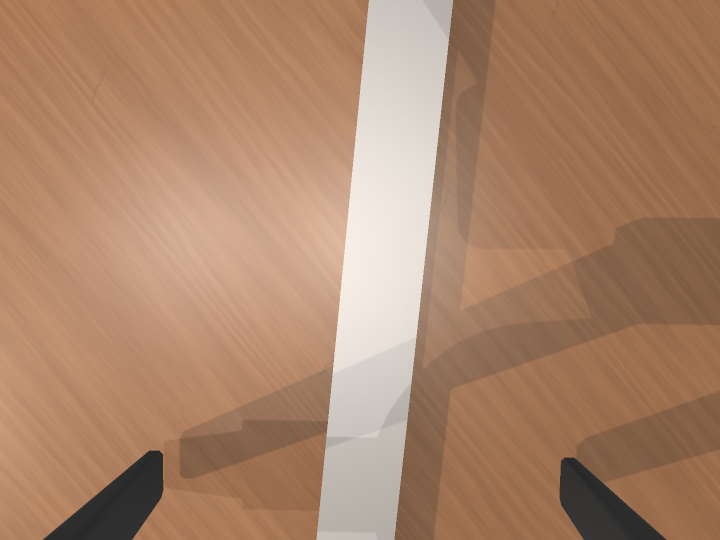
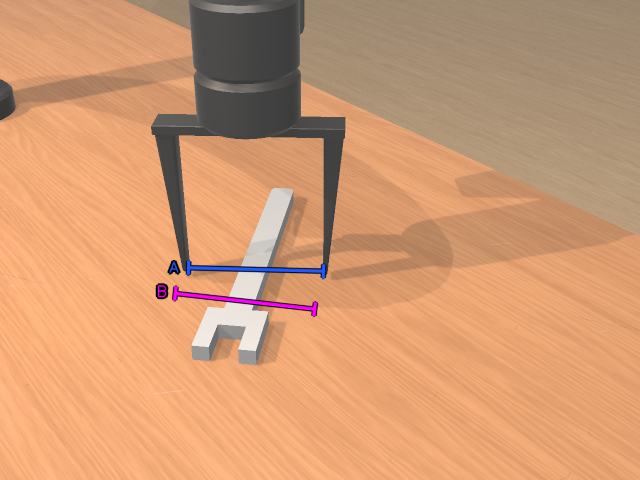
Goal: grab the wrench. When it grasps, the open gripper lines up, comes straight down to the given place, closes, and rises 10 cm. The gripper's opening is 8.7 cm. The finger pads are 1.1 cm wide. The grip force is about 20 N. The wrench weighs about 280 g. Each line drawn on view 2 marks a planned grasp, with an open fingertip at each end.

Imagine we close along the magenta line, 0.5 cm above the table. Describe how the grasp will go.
It's held firmly, and lifts cleanly.
